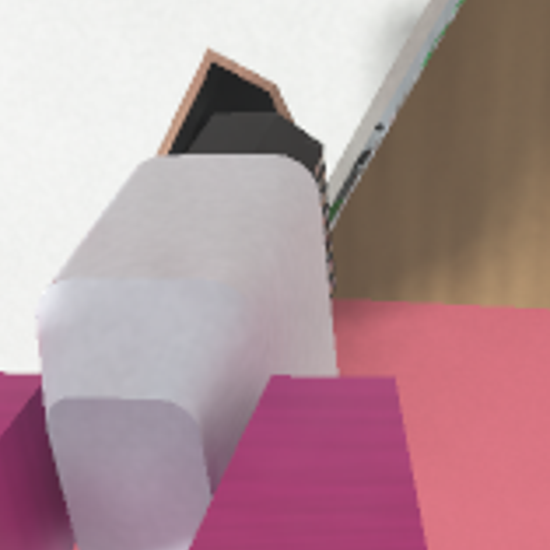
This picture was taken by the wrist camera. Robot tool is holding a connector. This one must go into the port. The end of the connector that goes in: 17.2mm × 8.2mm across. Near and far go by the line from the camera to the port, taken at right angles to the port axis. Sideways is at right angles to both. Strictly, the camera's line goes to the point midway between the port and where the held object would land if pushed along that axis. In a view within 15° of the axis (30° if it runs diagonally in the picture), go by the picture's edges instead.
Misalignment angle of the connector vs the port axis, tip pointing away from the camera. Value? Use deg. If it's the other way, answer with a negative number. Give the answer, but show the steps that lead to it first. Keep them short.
Tip at (278, 215)
30 mm back along its center line: (169, 439)
If it were straight, that would be at (173, 420)
The difference has a component of 19.3 px further from the camera
At about 13.81 px/mm, that's 19.3 / 13.81 = 1.4 mm
Its back end leans asin(1.4 / 30) = 3° that way, so its tip points nearer to the camera
=> -3

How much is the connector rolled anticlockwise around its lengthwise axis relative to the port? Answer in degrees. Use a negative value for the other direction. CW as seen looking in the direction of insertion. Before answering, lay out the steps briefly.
Across its tip, its midline runs from (227, 215) to (330, 215)
Matched to the port, that would run from (231, 190) to (325, 239)
So it's rolled about 31° anticlockwise
=> 31
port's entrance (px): (214, 173)
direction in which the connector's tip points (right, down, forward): [0.02, -0.53, 0.85]
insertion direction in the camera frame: [0.00, -0.49, 0.87]
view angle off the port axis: 26 deg
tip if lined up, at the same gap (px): (186, 214)
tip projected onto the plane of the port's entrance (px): (300, 173)
